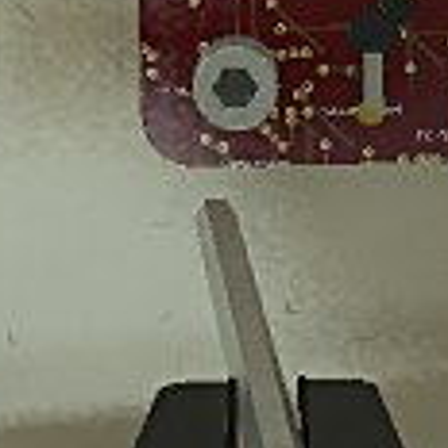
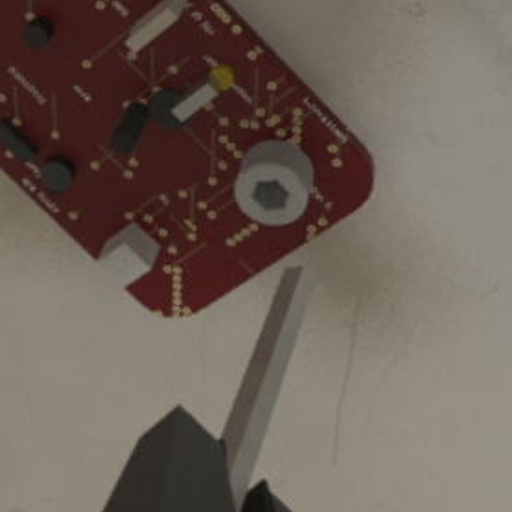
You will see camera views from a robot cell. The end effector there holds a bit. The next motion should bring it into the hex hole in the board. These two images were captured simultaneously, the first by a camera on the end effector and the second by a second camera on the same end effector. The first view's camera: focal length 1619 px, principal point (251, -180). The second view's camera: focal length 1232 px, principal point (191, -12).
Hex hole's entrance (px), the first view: (235, 89)
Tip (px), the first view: (215, 215)
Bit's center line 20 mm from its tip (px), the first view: (235, 297)
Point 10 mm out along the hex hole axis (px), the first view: (233, 110)
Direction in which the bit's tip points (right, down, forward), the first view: [-0.12, -0.15, 0.98]
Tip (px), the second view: (297, 280)
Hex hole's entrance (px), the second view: (270, 196)
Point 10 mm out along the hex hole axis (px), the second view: (258, 237)
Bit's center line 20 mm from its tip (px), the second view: (265, 372)
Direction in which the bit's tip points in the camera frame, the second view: [0.25, -0.27, 0.93]
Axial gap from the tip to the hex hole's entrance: 23.0 mm
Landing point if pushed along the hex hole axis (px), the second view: (321, 176)
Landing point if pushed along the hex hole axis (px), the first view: (221, 154)
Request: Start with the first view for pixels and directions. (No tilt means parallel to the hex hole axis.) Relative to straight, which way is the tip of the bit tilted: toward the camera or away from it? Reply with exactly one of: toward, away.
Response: toward
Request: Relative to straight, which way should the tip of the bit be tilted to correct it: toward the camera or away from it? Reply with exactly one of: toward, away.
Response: away
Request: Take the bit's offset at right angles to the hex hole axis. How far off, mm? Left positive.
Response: 1.0 mm
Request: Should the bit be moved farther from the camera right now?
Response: No
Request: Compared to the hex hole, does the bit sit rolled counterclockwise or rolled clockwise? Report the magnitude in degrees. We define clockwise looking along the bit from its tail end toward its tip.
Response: 0°
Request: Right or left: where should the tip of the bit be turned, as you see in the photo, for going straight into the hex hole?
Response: right
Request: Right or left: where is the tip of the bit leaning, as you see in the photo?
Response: left
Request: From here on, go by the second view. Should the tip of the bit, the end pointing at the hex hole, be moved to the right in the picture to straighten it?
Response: No
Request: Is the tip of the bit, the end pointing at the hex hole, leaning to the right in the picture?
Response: Yes
